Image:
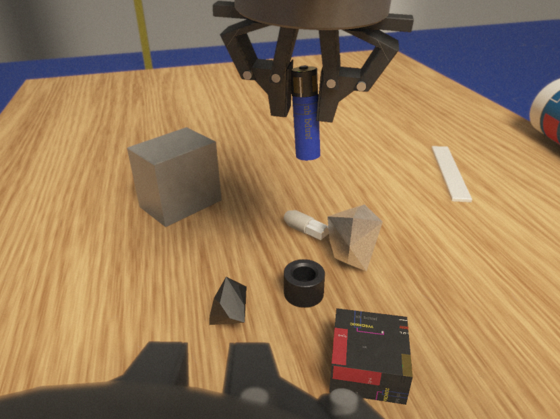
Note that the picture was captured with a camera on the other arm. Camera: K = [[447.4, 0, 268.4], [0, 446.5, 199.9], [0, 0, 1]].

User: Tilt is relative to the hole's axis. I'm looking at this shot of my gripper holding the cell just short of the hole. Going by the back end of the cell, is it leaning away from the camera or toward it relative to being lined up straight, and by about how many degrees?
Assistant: Away from the camera, 5°
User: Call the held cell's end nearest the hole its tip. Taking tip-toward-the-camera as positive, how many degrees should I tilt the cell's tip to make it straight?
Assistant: -5 degrees
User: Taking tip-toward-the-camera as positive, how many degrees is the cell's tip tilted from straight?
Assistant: 5 degrees
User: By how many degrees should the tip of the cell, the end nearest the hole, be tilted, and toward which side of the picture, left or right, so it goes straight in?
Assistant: 4° to the left
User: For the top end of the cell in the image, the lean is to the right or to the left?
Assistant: left
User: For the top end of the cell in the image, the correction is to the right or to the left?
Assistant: right
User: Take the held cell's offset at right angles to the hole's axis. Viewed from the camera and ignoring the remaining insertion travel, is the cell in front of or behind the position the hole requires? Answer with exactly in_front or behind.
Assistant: behind
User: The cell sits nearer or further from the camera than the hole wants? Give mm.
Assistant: Further, 10.1 mm.
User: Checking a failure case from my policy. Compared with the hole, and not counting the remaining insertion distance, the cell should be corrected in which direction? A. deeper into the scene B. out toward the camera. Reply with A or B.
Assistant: B
